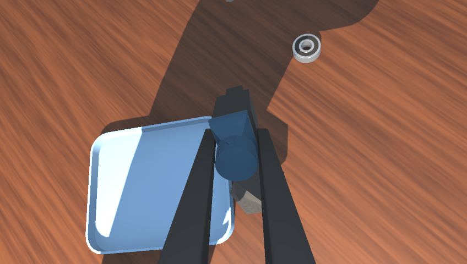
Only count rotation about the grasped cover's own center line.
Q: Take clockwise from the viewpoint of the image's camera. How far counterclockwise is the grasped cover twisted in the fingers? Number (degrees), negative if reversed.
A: 16.2
